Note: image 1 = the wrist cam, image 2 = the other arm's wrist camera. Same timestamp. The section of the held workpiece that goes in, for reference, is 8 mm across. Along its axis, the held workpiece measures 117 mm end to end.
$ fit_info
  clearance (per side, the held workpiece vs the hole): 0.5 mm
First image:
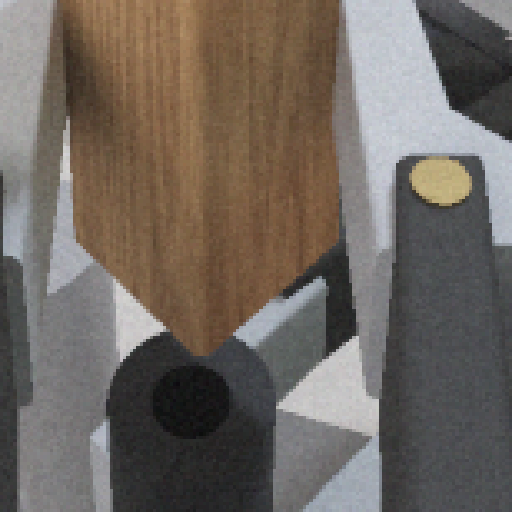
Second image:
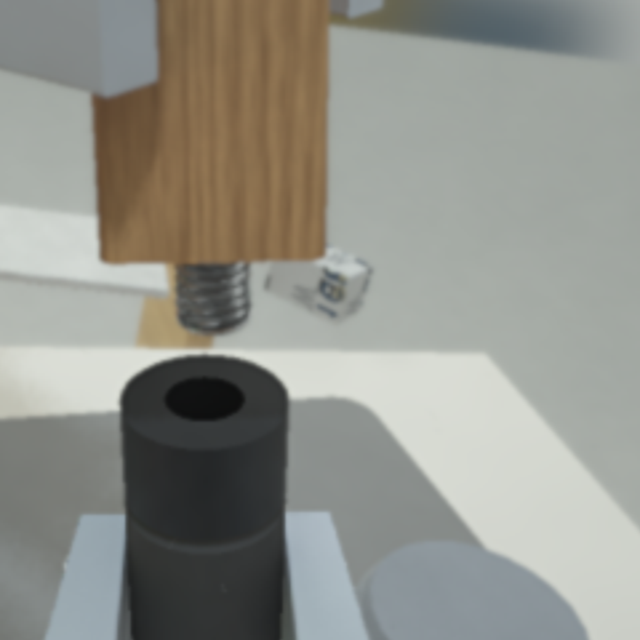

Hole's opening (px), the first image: (191, 400)
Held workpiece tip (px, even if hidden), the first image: (208, 302)
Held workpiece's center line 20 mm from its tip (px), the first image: (205, 176)
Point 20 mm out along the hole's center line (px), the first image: (190, 276)
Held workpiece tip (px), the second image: (213, 319)
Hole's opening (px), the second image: (204, 398)
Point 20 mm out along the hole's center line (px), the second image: (203, 234)
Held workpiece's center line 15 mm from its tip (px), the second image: (211, 181)
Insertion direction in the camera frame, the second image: [-0.01, 0.88, 0.48]
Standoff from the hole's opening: 12.0 mm
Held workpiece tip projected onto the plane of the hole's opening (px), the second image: (214, 416)
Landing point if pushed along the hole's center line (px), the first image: (208, 374)
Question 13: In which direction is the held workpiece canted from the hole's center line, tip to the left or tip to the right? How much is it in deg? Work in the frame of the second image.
1° right
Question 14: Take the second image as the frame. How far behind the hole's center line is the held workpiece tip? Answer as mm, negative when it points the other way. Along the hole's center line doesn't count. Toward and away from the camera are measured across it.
-3.5
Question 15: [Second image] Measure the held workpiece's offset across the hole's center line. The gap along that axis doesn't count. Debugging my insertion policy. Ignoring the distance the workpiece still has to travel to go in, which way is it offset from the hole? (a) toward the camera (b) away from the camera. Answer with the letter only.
a
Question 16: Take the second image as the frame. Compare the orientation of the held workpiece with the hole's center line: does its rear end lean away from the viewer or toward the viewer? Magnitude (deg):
2° away
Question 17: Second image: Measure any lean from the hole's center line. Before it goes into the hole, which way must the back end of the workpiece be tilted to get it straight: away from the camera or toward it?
The back end must be tilted 2° toward the camera.
